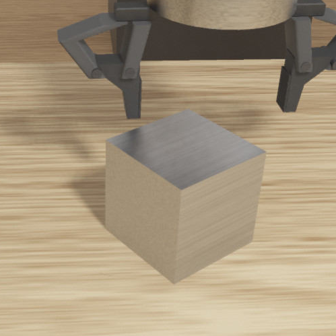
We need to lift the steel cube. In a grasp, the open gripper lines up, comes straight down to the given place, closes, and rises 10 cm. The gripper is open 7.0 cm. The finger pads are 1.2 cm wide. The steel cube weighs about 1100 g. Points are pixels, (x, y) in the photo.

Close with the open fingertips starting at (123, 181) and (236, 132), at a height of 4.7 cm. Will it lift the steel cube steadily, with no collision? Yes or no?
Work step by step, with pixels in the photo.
Way in: clear.
The fingers overlap it by 0.4 cm from their tips.
Width at the pads: 5.1 cm
Once gripped, the pads press on it head-on.
Weight: about 1100 g
Center of mass: (181, 192), 0.1 cm horizontally from the middle of where it's gripped
The pads can hold that.
Answer: Yes
